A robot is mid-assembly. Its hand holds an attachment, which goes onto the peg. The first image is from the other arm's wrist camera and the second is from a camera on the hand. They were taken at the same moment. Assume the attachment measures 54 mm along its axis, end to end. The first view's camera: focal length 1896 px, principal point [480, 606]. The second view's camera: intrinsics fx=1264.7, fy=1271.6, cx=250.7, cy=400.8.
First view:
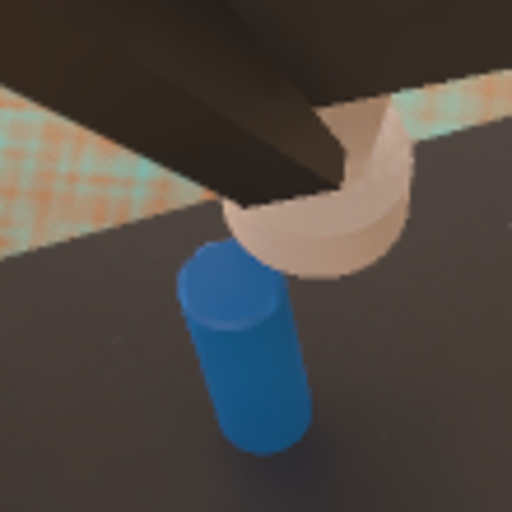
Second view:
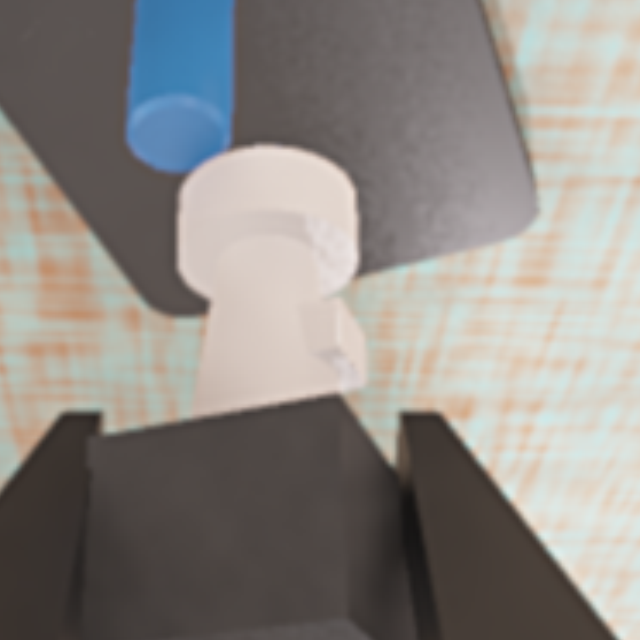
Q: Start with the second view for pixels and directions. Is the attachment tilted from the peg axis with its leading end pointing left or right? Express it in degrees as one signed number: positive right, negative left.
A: 0
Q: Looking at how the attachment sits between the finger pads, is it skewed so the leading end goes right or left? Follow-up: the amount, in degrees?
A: 0 degrees
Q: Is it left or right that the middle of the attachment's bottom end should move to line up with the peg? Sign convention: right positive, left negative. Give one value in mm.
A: -9.9
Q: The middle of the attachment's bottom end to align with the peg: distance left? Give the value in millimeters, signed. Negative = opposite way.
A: 9.9
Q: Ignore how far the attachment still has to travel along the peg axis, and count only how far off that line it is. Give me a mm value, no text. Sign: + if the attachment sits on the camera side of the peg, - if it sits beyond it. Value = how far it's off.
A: -7.8
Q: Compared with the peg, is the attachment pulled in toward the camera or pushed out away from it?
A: Pushed out
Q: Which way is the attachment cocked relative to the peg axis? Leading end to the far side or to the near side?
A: Near side
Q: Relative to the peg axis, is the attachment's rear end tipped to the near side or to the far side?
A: Far side
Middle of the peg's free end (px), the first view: [230, 280]
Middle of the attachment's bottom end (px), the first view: [315, 198]
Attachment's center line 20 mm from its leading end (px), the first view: [319, 82]
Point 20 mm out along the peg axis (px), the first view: [201, 169]
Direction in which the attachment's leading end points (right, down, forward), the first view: [-0.10, 0.36, 0.93]
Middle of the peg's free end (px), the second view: [178, 140]
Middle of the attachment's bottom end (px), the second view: [267, 201]
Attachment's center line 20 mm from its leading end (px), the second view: [268, 357]
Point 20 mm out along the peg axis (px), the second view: [171, 285]
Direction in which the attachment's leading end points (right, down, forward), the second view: [0.00, -0.89, 0.46]
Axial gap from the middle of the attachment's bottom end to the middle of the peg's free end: 1.3 mm
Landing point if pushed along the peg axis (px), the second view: [267, 192]
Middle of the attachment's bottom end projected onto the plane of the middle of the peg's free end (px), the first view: [316, 205]
